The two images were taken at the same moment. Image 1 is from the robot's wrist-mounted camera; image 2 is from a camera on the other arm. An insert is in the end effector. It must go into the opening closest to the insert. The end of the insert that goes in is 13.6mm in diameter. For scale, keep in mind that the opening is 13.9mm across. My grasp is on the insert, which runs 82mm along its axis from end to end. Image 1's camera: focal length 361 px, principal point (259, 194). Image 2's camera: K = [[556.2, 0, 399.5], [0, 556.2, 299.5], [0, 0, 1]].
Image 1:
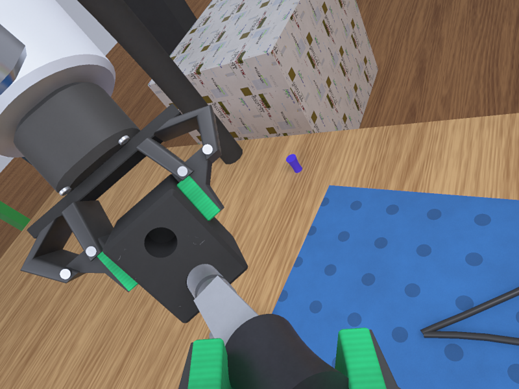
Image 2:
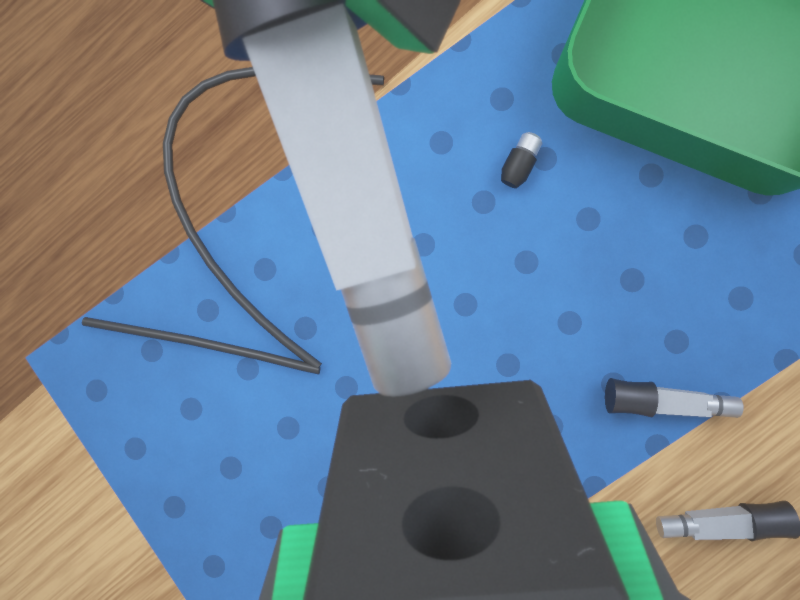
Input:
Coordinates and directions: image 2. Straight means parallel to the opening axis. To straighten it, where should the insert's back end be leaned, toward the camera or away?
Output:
It should be leaned toward the camera.
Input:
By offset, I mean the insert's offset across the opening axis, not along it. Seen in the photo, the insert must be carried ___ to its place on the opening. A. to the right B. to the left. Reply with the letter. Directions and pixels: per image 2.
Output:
A
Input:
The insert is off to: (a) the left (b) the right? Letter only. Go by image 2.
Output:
a
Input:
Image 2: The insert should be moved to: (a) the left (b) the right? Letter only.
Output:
b
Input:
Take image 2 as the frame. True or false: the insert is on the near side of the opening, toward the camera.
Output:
True
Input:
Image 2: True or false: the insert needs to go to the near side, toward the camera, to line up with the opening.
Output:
False
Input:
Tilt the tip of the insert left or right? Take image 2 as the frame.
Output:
Left
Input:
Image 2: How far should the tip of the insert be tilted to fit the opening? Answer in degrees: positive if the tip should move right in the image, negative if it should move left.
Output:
-10°
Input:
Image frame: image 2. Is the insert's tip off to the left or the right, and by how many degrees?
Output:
The right, 10°
